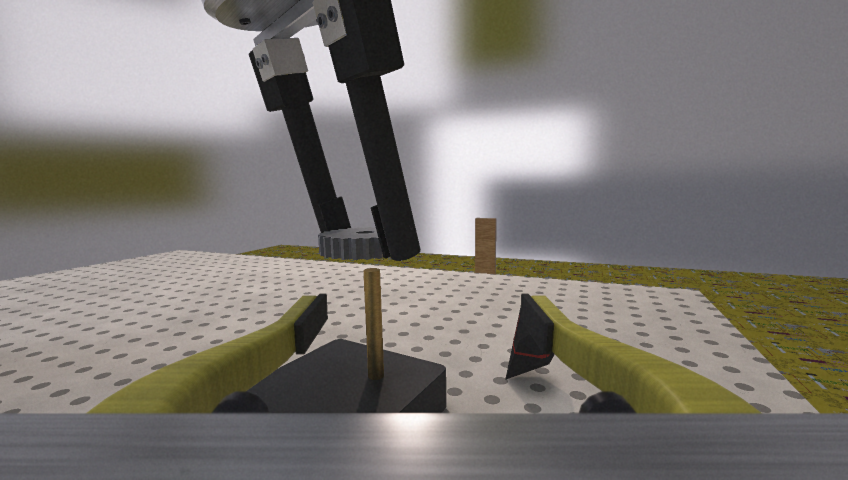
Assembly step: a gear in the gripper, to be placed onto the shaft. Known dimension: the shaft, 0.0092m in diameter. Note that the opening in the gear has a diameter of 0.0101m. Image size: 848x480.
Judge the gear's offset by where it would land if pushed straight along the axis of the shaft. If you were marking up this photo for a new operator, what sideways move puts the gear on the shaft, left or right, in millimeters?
Right, 2.6 mm
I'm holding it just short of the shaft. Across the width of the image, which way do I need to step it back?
To the right.
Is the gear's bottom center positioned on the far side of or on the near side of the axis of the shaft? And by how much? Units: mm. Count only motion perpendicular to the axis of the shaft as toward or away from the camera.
Unclear from this view: somewhere between 1.0 mm to the near side and 10.0 mm to the far side. I'd look again from closer, or from another side.
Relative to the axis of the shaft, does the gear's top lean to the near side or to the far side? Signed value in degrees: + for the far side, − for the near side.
0.0
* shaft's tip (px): (371, 269)
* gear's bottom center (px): (366, 251)
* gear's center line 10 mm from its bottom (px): (365, 233)
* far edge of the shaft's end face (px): (371, 268)
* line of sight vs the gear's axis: 80.1 degrees
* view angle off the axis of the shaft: 77.2 degrees
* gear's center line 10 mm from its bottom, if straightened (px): (365, 233)
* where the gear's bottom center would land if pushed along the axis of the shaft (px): (366, 268)
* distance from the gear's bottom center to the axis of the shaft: 4.6 mm
